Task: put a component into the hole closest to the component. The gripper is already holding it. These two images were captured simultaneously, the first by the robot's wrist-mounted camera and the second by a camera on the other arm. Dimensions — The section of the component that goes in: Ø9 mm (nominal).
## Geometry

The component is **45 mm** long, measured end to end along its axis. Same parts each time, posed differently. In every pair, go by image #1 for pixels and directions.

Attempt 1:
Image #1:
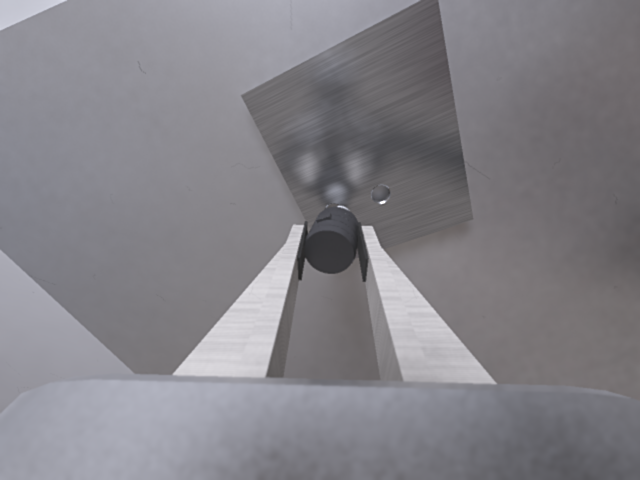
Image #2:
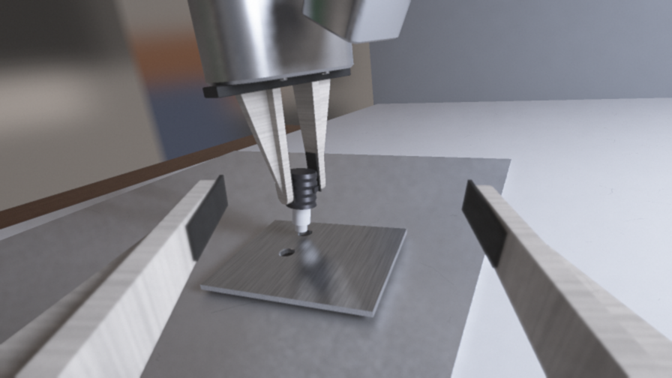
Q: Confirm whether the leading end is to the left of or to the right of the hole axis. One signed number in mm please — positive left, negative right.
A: -4.3

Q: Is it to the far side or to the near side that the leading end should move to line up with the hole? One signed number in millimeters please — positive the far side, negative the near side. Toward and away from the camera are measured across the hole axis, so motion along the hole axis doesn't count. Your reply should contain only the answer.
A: 0.9

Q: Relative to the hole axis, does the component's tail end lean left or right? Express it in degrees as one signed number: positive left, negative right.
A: 8.4

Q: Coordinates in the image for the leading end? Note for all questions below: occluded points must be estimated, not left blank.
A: [341, 213]

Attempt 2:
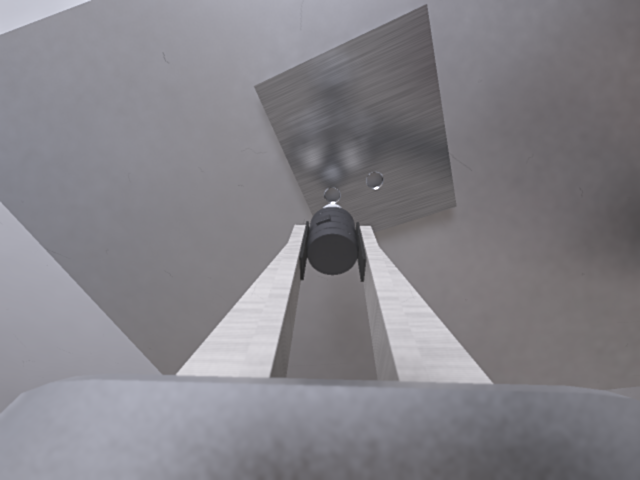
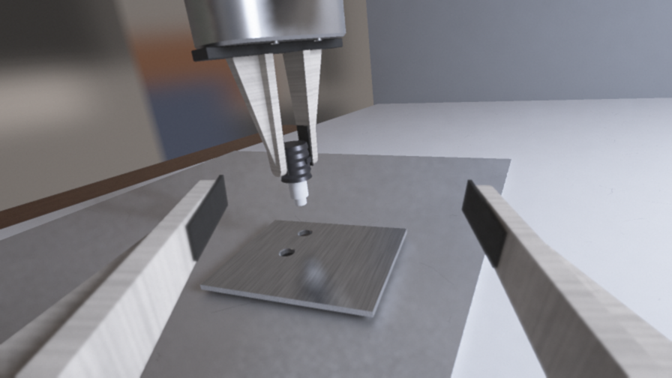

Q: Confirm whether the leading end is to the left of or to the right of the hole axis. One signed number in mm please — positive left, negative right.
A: 0.0

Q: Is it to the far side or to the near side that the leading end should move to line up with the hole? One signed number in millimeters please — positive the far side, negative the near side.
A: 0.0

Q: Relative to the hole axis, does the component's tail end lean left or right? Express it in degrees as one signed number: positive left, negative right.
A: 0.0

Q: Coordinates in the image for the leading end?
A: [332, 210]
